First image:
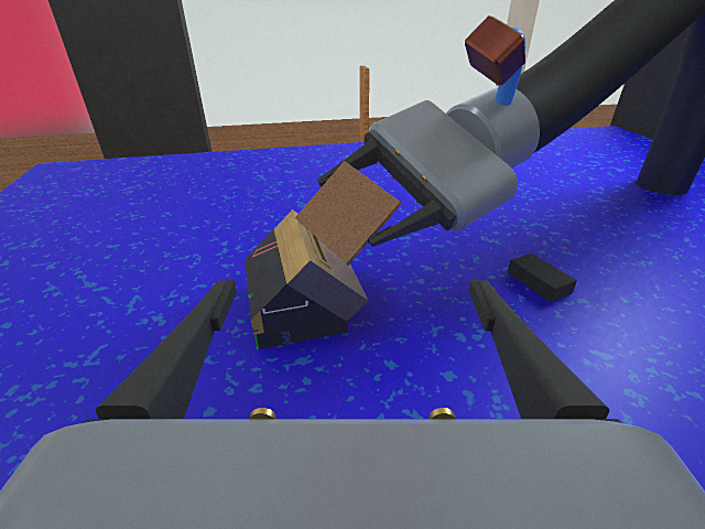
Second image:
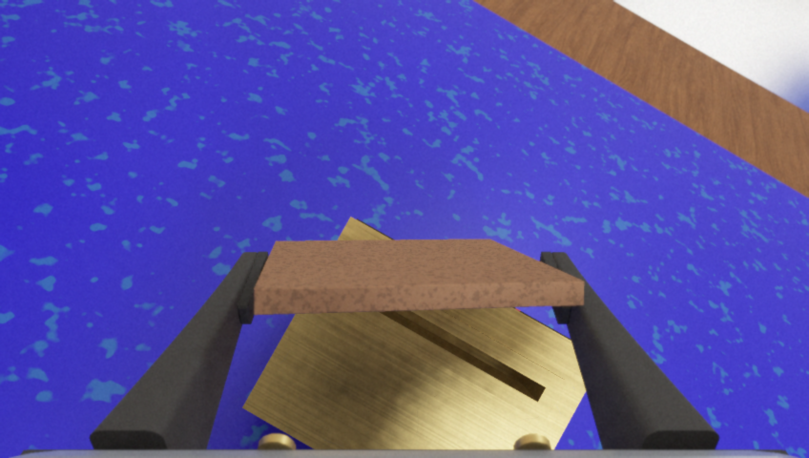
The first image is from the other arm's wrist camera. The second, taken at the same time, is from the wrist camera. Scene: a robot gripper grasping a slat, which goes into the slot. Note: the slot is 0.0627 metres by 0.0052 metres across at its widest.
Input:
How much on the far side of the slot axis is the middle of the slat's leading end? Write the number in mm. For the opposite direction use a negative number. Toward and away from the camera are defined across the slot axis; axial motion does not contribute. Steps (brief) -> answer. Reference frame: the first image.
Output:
Leading end at (320,240), slot at (316,241)
Gap along the axis ≈ 11.6 mm
Pushed straight in, it lands at (310,251)
Its miss has a component of 11.2 px nearer to the camera
Scale that way ≈ 0.31 px/mm
Offset = 11.2 / 0.31 = 36.1 mm
So: -36.1
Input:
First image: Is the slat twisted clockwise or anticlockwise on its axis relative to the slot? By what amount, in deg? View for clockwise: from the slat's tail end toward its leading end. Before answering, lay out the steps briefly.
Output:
Across its leading end, its midline runs from (296,219) to (347,264)
Matched to the slot, that would run from (307,228) to (335,255)
So it's rolled about 29° anticlockwise
So: 29° anticlockwise
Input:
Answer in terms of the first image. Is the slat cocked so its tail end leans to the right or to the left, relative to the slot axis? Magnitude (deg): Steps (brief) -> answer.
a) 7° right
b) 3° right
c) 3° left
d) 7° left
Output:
Leading end at (320,240)
50 mm back along its center line: (362,192)
If it were straight, that would be at (365,194)
The difference has a component of 3.6 px to the left
At about 1.32 px/mm, that's 3.6 / 1.32 = 2.7 mm
Its tail end leans asin(2.7 / 50) = 3° that way, so its leading end points to the right
So: c
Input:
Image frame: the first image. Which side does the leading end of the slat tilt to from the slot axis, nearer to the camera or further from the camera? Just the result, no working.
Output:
Nearer
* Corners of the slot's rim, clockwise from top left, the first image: (308,223), (312,226), (326,262), (322,259)
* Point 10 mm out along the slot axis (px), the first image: (324,233)
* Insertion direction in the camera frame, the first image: [-0.70, 0.68, 0.22]
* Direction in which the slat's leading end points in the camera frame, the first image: [-0.66, 0.75, 0.01]
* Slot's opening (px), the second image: (453,344)
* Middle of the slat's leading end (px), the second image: (385,247)
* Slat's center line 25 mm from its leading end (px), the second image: (398,263)
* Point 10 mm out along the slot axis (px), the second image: (455,350)
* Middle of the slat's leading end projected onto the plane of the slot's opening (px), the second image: (387,247)
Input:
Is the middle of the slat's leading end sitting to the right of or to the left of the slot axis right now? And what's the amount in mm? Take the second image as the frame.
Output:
20.3 mm left
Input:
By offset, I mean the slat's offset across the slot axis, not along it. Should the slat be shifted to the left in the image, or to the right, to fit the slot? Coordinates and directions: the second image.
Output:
It should be shifted to the right.
